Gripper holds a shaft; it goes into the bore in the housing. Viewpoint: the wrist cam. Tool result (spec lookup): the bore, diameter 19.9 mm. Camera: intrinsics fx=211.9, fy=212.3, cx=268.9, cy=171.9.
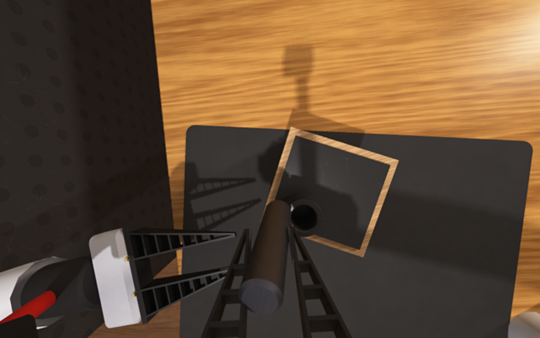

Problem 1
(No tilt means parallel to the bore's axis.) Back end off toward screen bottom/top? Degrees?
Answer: Toward screen bottom, 15.3°
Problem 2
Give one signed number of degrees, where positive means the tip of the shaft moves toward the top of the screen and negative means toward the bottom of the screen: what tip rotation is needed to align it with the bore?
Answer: -15.3
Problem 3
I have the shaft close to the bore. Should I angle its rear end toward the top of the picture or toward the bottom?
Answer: Top
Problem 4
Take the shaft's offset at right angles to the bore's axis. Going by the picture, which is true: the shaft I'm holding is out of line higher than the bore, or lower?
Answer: higher
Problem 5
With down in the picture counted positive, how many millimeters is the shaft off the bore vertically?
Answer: -7.0 mm
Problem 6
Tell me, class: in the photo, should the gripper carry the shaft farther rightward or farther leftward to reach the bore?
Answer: It should carry it farther rightward.
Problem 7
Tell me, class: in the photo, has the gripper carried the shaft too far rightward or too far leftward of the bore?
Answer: It has carried it too far leftward.
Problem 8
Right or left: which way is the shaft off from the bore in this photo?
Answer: It's off to the left.
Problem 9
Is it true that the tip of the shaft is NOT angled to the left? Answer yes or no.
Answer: yes
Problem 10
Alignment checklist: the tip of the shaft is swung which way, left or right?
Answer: right
